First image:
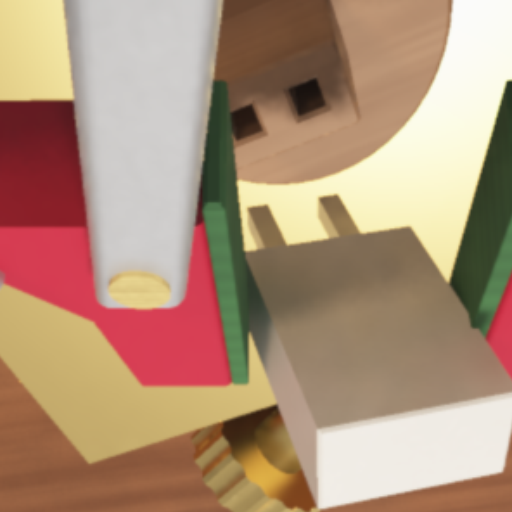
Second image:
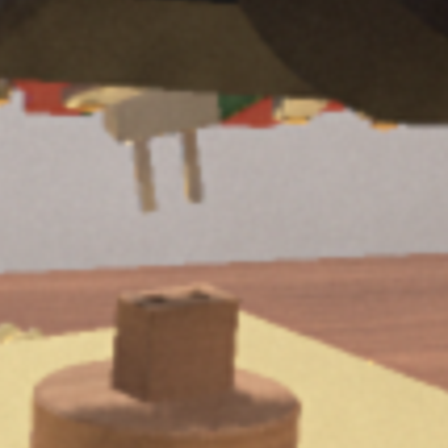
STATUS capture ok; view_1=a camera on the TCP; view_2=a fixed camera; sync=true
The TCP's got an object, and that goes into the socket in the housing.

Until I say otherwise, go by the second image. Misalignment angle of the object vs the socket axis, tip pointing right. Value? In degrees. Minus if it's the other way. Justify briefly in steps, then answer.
Tip at (171, 205)
10 mm back along its center line: (164, 148)
If it were straight, that would be at (175, 146)
The difference has a component of 10.5 px left
At about 6.2 px/mm, that's 10.5 / 6.2 = 1.7 mm
Its back end leans asin(1.7 / 10) = 10° that way, so its tip points right
Answer: 10
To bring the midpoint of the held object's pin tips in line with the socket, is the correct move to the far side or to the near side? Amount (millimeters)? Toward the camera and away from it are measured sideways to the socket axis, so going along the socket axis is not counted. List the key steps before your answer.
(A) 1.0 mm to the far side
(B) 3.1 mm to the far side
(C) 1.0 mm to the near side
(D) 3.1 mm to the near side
The second image: tip at (171, 205), socket at (178, 295)
The first image: tip at (293, 210), socket at (275, 112)
Let g be the gap along the axis, d the offset away from the second image's camera, and s the offset to the right in the second image
s ≈ -2.2 mm
In the second image it looks 14.8 mm out along the axis: 0.97 g + 0.25 d = 14.8
In the first image it looks 9.9 mm out along the axis: 0.46 g + 0.83 d - 0.32 s = 9.9
Solving: g = 14.5 mm, d = 3.1 mm
Answer: D
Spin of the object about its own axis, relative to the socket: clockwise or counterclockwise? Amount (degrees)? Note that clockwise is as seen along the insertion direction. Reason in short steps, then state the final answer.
Across its tip, its midline runs from (140, 211) to (201, 199)
Matched to the socket, that would run from (145, 214) to (196, 196)
So it's rolled about 20° clockwise
Answer: clockwise, 20°
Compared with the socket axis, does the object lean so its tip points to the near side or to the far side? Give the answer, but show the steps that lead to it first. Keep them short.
If it were straight, the object would be seen about 77° from end-on
It's seen about 70° from end-on
Its back end leans 77 - 70 = 7° to the near side, so its tip points to the far side
Answer: far side
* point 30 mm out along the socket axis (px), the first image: (289, 268)
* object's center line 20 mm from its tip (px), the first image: (344, 312)
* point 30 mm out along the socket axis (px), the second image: (191, 118)
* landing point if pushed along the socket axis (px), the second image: (165, 289)
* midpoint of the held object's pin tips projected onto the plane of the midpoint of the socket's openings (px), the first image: (286, 141)
